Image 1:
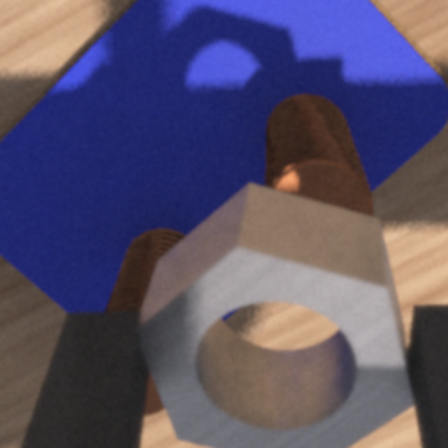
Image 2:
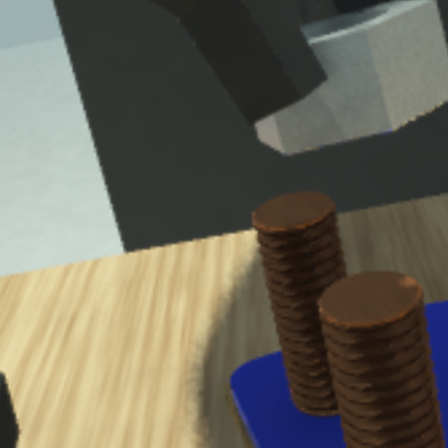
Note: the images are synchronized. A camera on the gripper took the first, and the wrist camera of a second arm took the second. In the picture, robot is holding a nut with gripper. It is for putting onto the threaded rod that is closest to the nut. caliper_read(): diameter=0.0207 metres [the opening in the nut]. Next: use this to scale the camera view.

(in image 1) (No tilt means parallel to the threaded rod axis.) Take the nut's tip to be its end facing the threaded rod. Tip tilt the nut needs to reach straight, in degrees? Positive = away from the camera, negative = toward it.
+8°
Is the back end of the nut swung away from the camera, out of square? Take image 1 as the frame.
Yes
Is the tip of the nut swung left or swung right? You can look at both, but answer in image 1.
It's swung right.
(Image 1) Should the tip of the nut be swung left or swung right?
It should be swung left.
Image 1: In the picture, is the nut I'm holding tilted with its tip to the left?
No
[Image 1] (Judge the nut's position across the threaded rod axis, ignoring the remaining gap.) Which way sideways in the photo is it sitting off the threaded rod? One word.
left
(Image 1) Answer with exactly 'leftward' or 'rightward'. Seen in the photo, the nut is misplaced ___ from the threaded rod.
leftward
